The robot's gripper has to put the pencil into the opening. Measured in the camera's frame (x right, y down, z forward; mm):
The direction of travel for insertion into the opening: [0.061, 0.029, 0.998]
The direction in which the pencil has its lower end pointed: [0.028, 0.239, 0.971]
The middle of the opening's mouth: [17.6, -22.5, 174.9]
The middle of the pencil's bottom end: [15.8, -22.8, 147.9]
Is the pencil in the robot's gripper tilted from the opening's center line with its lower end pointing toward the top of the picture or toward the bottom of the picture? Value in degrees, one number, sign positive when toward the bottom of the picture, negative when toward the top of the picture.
12
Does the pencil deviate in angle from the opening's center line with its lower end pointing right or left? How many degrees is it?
left, 2 degrees
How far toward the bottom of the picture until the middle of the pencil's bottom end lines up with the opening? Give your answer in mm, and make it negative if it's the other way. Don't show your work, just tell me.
0
